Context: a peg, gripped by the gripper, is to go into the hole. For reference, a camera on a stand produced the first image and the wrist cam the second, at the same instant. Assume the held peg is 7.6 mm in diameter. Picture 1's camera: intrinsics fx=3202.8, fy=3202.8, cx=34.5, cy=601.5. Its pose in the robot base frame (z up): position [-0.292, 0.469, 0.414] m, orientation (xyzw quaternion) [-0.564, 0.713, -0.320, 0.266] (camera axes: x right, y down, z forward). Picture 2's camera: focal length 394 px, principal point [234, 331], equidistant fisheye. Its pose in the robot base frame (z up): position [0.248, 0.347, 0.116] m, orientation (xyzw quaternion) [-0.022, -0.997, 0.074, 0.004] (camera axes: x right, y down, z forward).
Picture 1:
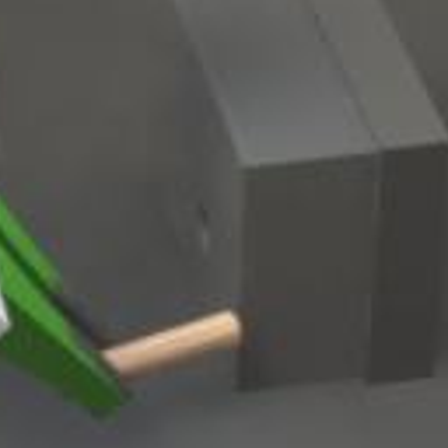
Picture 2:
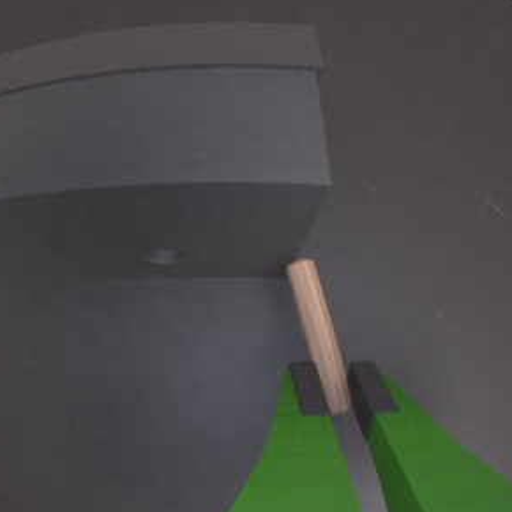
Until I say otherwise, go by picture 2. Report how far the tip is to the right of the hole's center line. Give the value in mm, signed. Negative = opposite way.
35.0

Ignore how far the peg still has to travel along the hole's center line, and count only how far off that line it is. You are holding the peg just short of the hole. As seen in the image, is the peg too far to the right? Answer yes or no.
Yes

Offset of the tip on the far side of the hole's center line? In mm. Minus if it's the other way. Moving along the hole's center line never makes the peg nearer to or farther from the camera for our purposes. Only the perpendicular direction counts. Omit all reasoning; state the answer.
1.3

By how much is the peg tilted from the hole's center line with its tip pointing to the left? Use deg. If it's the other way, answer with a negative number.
14

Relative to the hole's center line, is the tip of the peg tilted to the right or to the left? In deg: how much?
Left, 14 deg
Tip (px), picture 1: [235, 328]
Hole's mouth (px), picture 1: [203, 229]
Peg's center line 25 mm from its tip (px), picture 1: [128, 362]
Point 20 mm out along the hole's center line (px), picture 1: [113, 239]
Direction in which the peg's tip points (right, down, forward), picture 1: [0.91, -0.31, 0.28]
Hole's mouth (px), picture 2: [164, 257]
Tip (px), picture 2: [298, 262]
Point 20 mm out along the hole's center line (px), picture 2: [161, 333]
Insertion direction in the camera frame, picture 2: [0.00, -0.99, 0.15]
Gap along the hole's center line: 0.9 mm
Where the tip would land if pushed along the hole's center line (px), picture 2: [298, 259]
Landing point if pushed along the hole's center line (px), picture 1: [240, 327]

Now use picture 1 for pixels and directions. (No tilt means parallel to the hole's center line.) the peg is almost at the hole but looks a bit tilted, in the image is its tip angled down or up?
its tip is angled up.

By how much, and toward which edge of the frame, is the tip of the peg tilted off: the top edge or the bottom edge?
10° toward the top edge

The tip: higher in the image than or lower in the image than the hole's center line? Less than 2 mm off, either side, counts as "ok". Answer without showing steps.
Lower

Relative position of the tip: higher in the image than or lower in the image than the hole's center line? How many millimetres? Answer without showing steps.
Lower, 21.6 mm
